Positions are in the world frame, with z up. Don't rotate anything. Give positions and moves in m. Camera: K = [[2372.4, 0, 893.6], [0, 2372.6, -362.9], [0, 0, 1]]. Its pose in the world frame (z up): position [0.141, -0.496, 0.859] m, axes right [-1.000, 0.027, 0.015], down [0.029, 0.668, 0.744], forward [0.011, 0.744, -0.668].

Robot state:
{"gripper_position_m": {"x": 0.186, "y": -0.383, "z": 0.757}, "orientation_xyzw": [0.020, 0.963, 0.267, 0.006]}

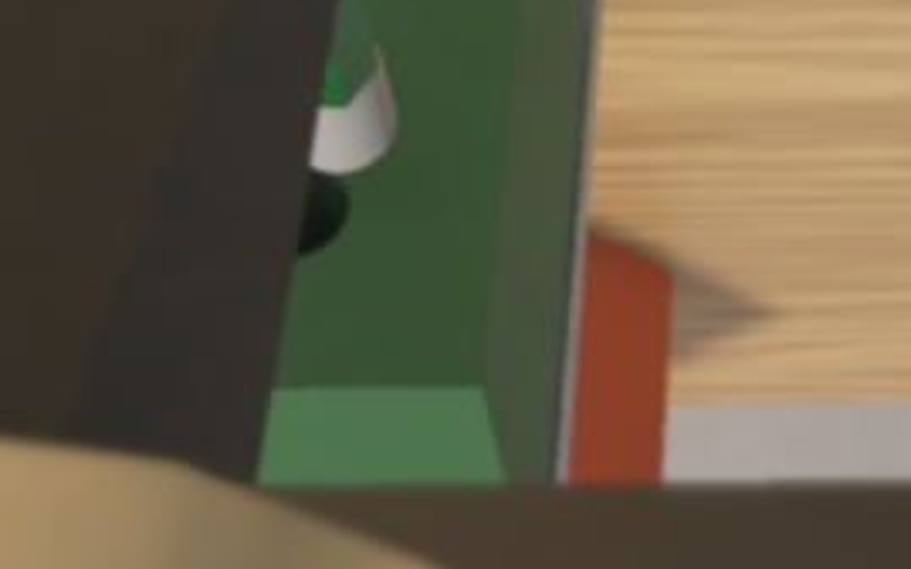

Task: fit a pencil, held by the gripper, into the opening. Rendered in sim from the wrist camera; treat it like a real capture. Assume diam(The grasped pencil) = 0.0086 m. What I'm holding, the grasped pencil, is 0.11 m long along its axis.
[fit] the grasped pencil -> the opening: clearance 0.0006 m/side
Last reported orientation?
[0.020, 0.963, 0.267, 0.006]
